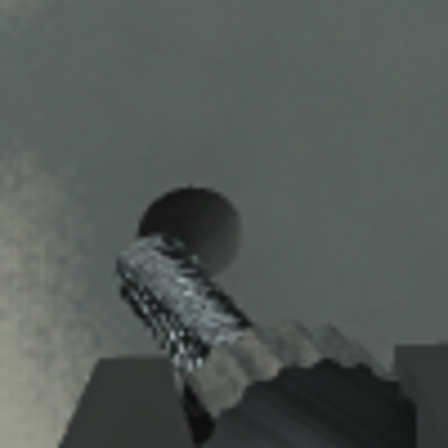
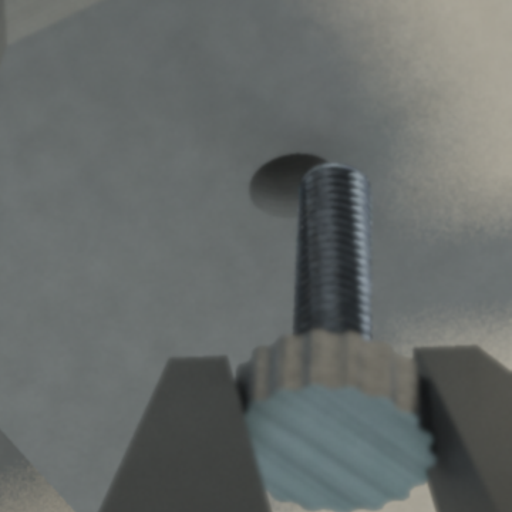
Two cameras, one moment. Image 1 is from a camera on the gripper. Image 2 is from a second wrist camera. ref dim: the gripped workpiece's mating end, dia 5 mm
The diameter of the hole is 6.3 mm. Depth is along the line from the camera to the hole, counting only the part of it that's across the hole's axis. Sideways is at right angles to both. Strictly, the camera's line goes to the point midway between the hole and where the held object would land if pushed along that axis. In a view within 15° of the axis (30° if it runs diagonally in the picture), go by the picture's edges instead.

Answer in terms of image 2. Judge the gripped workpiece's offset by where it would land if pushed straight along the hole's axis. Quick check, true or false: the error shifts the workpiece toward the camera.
True
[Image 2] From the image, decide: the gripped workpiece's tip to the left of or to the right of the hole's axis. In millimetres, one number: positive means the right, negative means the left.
2.7
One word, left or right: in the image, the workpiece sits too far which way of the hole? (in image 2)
right
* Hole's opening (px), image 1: (190, 234)
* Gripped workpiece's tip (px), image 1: (152, 270)
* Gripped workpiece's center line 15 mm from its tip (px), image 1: (246, 386)
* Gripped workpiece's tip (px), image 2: (335, 186)
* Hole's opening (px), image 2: (293, 185)
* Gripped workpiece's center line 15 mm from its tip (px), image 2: (331, 345)
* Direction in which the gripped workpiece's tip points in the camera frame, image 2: [0.23, -0.64, 0.74]
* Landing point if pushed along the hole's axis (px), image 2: (330, 169)
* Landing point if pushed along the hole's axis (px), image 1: (148, 257)
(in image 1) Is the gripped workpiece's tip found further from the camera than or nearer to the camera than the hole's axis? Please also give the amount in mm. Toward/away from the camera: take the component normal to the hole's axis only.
0.6 mm further
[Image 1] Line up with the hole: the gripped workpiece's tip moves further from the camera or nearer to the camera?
Nearer
